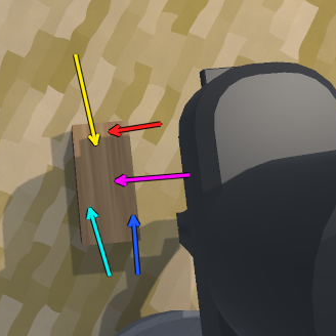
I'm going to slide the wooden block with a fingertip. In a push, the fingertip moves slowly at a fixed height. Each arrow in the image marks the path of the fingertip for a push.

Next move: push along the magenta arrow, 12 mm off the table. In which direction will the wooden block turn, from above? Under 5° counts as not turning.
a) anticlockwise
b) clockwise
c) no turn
c
